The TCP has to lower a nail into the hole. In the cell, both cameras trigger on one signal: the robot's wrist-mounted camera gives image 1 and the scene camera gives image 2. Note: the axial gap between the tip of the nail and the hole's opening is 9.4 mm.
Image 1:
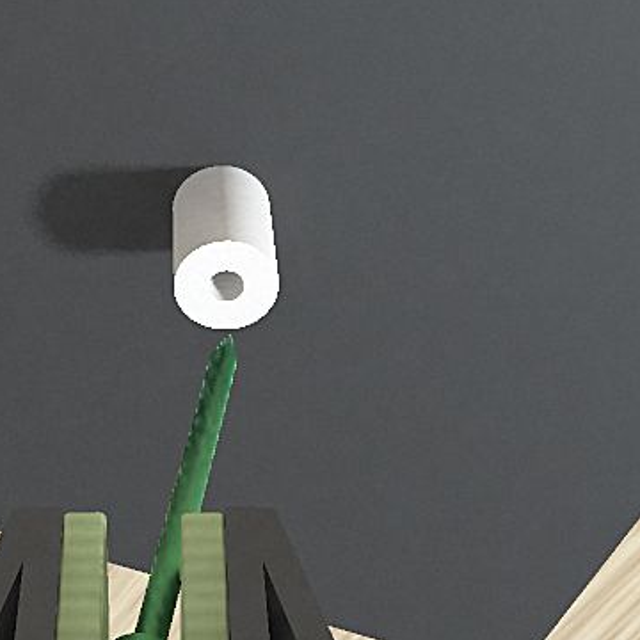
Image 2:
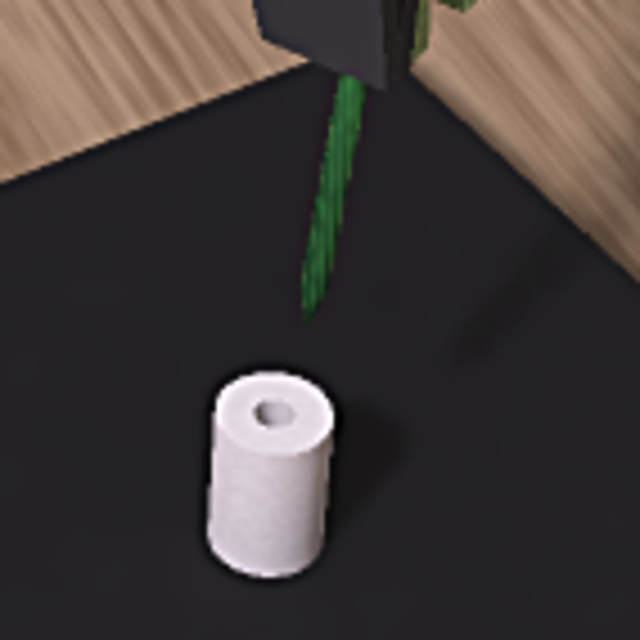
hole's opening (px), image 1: (226, 286)
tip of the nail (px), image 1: (229, 336)
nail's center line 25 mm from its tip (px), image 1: (162, 590)
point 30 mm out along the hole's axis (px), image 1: (245, 565)
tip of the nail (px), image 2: (307, 323)
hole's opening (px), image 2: (274, 413)
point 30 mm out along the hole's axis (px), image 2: (299, 72)
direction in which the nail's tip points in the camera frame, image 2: [-0.09, 0.88, 0.47]
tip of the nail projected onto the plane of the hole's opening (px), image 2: (299, 425)
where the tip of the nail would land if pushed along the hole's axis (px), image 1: (225, 264)
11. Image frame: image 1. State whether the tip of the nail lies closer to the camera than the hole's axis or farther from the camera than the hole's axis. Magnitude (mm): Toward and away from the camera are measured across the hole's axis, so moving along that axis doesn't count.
closer, 1.9 mm
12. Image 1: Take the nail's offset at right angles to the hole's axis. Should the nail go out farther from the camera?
Yes
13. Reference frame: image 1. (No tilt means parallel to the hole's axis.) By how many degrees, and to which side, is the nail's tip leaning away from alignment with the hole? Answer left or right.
11 degrees, right
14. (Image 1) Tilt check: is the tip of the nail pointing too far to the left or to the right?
right
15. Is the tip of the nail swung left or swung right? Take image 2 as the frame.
It's swung left.
